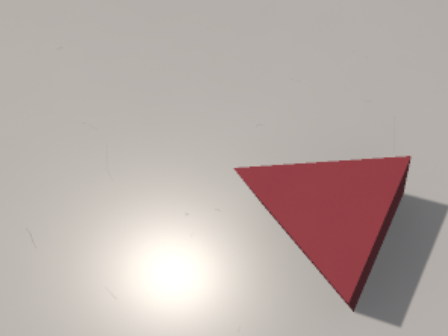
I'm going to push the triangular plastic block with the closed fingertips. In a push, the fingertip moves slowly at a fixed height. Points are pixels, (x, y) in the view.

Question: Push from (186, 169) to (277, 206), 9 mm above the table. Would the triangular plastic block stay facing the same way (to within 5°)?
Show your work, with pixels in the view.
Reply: In the view, it goes mostly right.
The center of mass is at (335, 223). Projected to the push's height, it's at (337, 230).
The push's line passes through the center of mass.
Pushing right, through the center of mass, slides it with almost no turn.
Answer: Yes
